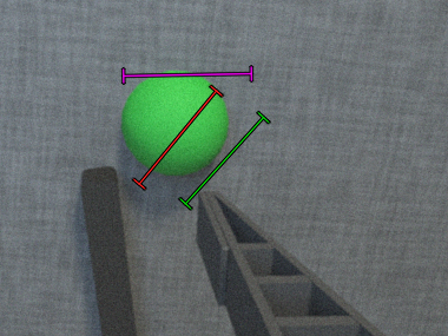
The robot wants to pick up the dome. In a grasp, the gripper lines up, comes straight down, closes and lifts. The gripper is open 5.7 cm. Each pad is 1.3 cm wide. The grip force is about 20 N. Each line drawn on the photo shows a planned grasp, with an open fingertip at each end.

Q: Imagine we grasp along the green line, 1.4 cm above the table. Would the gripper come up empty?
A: Yes.
